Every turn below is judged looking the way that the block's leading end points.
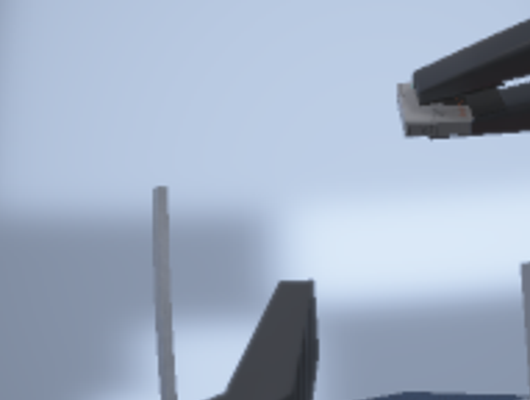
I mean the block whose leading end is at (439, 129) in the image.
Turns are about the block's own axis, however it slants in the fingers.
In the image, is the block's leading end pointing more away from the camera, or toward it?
toward
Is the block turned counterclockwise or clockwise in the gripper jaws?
counterclockwise
